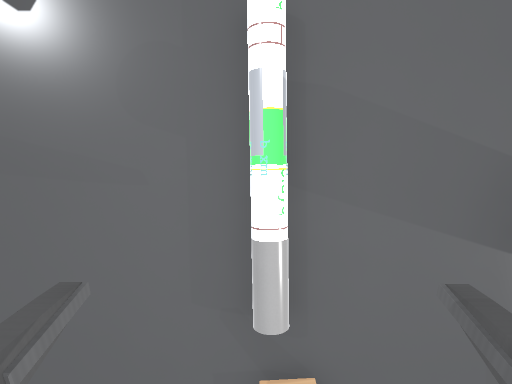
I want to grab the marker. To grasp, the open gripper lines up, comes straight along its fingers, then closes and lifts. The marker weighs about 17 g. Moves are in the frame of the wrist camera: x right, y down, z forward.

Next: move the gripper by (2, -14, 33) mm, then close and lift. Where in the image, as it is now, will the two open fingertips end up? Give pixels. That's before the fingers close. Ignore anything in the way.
(136, 231) and (397, 231)

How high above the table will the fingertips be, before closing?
16 mm

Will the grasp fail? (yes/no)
yes
